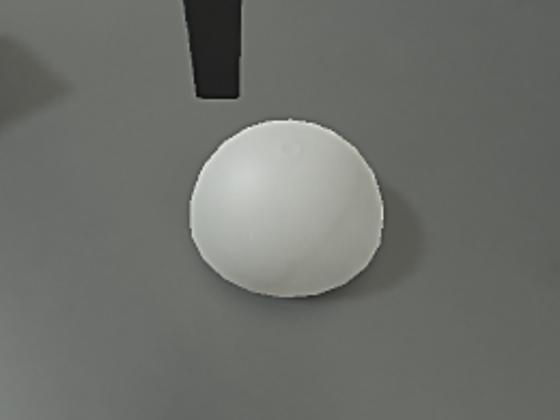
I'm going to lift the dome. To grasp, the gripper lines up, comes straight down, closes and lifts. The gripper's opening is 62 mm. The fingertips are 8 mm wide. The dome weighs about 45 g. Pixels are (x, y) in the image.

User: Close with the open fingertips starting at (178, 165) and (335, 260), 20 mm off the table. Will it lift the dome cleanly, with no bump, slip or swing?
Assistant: No.
